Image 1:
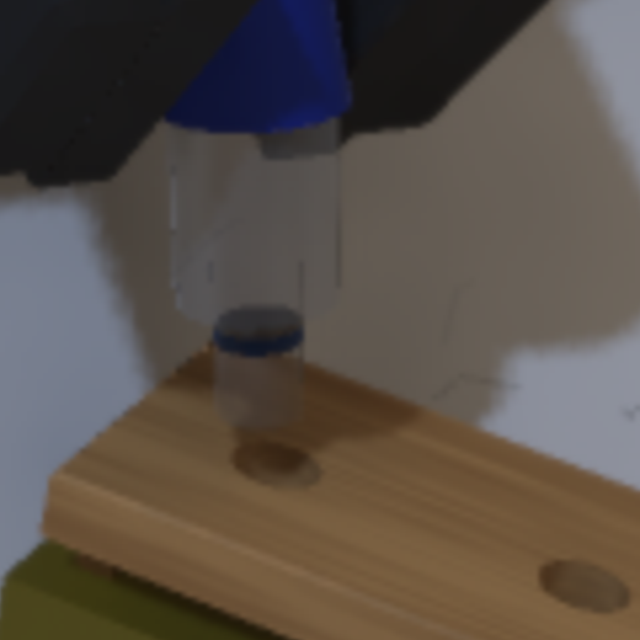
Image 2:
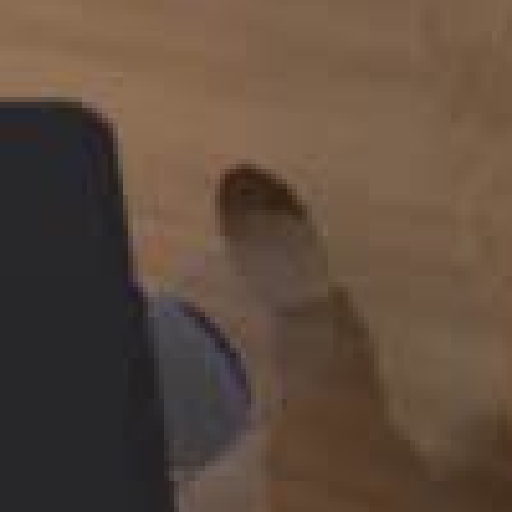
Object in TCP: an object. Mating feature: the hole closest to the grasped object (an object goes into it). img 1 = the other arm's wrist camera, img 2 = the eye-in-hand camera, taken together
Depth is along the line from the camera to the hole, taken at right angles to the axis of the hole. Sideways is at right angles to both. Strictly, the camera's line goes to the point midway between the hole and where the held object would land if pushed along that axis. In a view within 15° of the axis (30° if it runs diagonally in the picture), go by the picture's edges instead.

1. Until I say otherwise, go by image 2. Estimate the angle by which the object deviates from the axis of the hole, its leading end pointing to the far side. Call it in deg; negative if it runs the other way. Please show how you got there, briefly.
If it were straight, the object would be seen about 59° from end-on
It's seen about 46° from end-on
Its back end leans 59 - 46 = 13° to the near side, so its leading end points to the far side
Answer: 13

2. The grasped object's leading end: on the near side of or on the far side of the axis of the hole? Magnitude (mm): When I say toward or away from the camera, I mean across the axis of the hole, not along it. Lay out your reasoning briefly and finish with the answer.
Image 2: leading end at (266, 313), hole at (272, 244)
Image 1: leading end at (261, 413), hole at (276, 464)
Let g be the gap along the axis, d the offset away from image 2's camera, and s the offset downward in image 2
s ≈ 2.3 mm
In image 2 it looks 1.5 mm out along the axis: 0.85 g + 0.53 d - 0.01 s = 1.5
In image 1 it looks -2.1 mm across the axis (right is positive): 0.99 d - 0.16 s = -2.1
Solving: g = 2.9 mm, d = -1.7 mm
Answer: Near side, 1.7 mm
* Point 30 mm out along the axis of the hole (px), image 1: (369, 76)
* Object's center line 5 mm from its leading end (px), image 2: (192, 367)
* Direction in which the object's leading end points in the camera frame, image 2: [0.66, -0.27, 0.70]
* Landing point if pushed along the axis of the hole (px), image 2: (319, 284)
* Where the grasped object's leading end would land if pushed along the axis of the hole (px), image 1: (253, 446)

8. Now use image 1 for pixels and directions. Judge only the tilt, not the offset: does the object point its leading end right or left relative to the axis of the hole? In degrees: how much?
Right, 14 degrees

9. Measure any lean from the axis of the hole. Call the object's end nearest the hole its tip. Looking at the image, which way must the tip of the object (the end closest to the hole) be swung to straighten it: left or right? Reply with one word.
left
